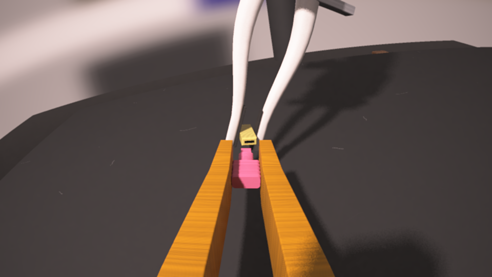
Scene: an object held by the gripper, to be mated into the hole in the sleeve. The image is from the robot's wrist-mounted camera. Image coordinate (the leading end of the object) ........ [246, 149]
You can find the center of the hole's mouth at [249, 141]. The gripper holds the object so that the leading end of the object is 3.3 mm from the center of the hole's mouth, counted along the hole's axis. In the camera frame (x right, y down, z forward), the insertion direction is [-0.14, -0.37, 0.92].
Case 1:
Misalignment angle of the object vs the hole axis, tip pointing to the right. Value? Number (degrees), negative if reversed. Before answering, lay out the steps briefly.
Tip at [246, 149]
30 mm back along its center line: [246, 176]
If it were straight, that would be at [255, 175]
The difference has a component of 9.2 px to the left
At about 2.2 px/mm, that's 9.2 / 2.2 = 4.2 mm
Its tail end leans asin(4.2 / 30) = 8° that way, so its tip points to the right
=> 8

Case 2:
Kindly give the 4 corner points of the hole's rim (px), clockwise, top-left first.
[244, 140], [254, 140], [254, 142], [244, 143]

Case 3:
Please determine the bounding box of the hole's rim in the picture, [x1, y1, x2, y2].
[244, 140, 254, 143]

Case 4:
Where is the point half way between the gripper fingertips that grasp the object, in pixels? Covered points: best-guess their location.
[246, 156]

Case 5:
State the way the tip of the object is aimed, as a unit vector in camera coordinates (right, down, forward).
[0.00, -0.38, 0.92]

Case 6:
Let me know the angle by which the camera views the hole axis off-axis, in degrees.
24

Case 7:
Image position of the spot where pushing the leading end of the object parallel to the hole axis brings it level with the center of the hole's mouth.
[245, 146]
